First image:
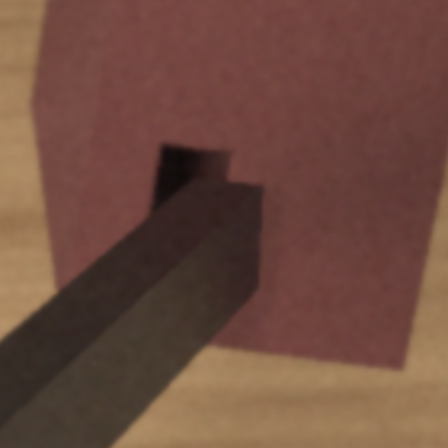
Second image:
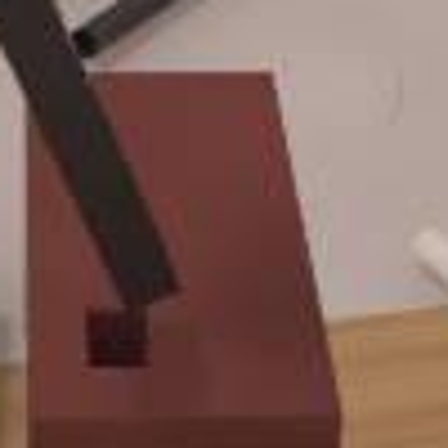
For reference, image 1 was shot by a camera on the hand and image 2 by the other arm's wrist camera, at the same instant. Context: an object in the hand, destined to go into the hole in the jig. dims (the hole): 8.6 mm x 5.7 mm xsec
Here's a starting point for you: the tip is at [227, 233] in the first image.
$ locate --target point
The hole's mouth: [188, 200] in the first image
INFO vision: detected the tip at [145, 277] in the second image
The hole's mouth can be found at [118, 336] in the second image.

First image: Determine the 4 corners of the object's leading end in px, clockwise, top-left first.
[195, 177], [263, 184], [259, 289], [191, 281]

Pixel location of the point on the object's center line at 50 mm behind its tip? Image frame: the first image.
[4, 444]

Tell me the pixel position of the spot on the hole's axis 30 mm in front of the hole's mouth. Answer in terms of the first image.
[232, 335]

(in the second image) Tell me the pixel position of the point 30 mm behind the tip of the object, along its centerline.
[23, 12]

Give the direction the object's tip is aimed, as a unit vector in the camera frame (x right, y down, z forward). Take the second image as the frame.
[0.32, 0.75, 0.58]

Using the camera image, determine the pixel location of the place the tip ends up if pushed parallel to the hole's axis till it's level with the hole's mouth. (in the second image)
[143, 336]

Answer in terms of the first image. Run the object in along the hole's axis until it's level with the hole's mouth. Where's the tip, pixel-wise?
[217, 206]

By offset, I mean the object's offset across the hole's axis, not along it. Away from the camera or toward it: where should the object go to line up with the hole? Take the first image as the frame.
Toward it

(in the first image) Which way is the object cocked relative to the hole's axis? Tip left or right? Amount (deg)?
right, 19 degrees

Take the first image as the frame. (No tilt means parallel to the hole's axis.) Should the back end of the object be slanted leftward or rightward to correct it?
It should be slanted rightward.

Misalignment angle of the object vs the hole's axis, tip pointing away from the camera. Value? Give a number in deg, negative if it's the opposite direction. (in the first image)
11

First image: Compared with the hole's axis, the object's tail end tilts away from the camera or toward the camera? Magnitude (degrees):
toward, 11 degrees

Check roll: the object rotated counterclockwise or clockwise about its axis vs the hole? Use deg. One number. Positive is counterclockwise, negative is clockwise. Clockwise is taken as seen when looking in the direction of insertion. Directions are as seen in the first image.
8

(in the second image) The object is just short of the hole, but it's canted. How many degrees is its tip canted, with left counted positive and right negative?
-22°
